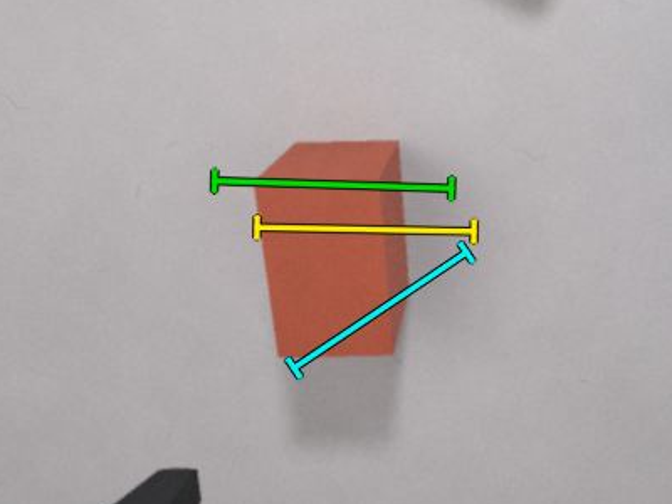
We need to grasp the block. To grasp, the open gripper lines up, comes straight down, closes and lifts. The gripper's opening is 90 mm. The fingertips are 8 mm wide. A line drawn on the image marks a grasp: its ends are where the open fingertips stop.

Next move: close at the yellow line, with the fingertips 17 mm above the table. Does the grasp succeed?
Yes
